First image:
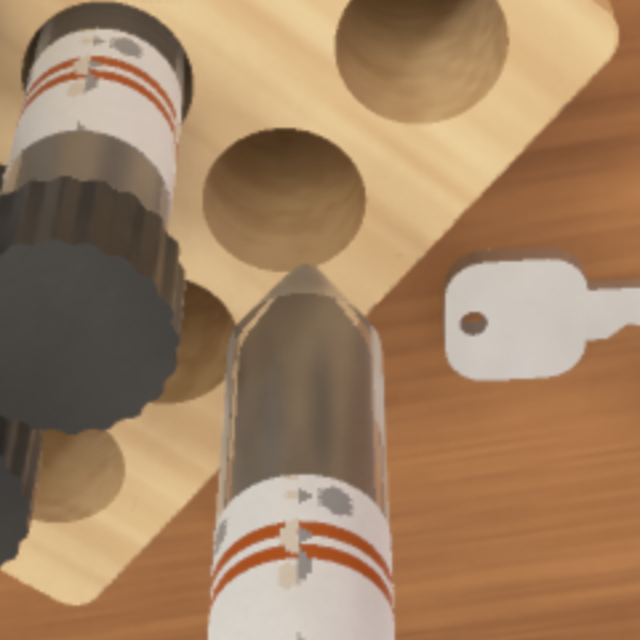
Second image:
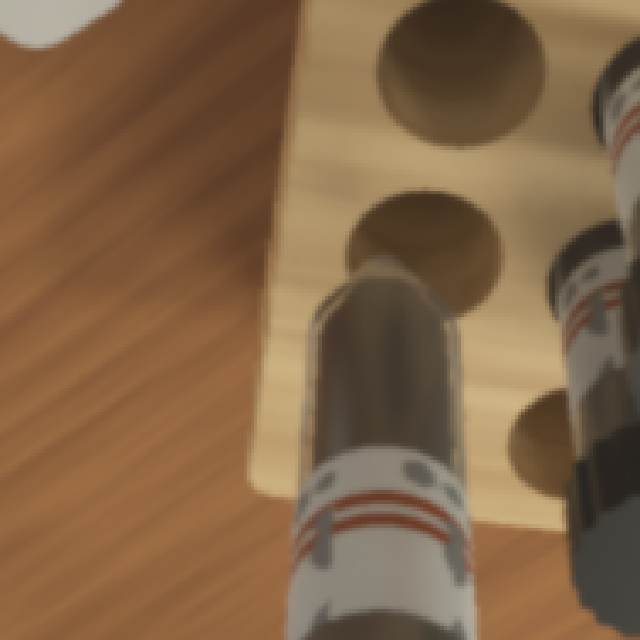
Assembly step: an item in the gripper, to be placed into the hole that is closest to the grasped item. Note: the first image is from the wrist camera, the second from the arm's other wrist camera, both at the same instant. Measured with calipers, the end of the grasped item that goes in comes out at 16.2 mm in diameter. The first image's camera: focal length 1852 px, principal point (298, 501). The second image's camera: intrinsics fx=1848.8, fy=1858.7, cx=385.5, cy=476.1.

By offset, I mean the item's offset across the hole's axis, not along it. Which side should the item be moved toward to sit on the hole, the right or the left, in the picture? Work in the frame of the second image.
right
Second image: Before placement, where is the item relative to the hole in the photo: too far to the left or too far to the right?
It's too far to the left.
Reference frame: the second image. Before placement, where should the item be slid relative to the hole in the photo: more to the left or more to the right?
It should be slid more to the right.
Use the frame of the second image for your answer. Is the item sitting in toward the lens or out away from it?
in
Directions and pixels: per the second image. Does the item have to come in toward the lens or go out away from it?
out
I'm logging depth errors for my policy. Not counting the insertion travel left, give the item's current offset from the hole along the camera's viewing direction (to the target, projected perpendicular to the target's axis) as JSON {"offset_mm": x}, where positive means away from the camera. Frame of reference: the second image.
{"offset_mm": -3.6}
